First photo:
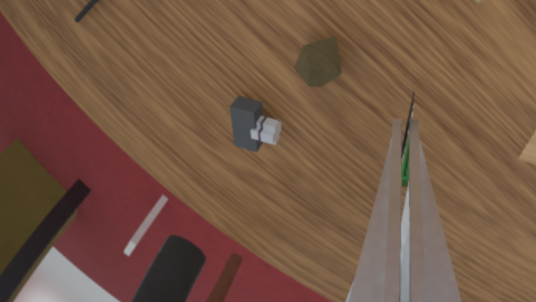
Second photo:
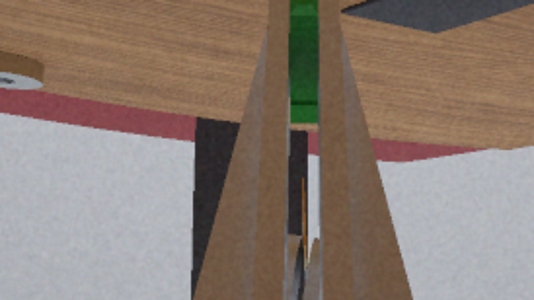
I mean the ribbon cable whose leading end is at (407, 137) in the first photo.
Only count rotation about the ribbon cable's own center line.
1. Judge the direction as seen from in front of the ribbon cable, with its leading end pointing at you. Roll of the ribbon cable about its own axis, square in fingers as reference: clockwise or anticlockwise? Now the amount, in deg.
11 degrees anticlockwise
